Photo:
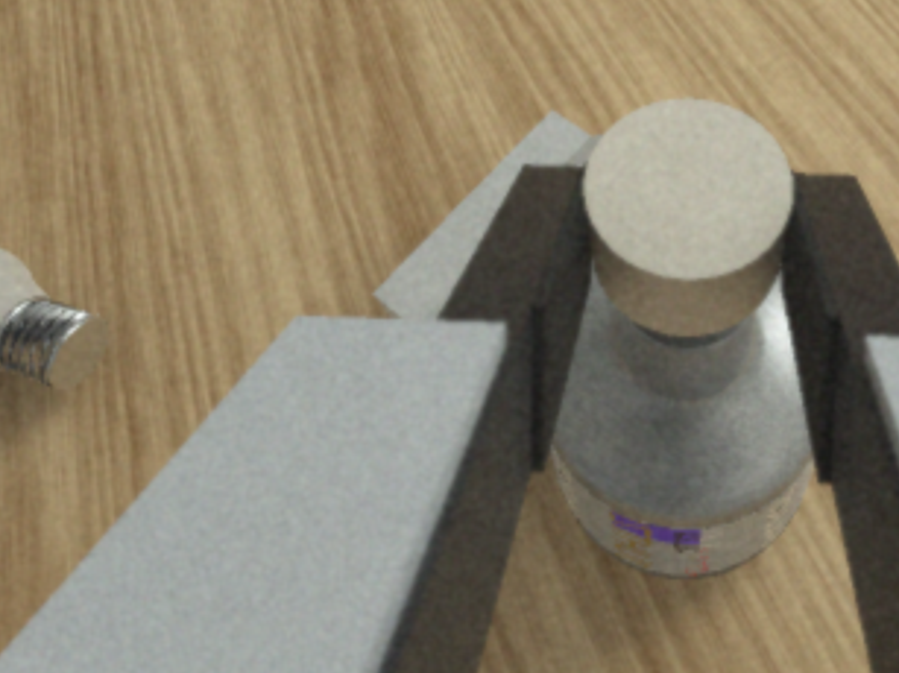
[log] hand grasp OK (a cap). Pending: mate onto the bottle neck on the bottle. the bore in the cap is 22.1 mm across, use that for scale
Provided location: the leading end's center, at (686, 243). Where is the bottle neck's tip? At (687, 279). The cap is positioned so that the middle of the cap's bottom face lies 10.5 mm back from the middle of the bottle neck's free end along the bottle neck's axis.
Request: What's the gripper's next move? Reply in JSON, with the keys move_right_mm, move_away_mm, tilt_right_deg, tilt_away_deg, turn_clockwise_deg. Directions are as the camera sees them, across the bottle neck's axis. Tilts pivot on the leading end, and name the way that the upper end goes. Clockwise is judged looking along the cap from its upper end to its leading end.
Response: {"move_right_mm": 0.2, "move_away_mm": 0.0, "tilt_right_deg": 0, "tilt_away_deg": 0, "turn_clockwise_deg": 0}
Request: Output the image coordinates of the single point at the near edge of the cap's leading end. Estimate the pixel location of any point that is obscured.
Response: (684, 337)
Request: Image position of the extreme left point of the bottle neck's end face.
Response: (618, 277)
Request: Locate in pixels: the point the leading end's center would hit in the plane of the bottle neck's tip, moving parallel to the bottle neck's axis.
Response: (685, 279)
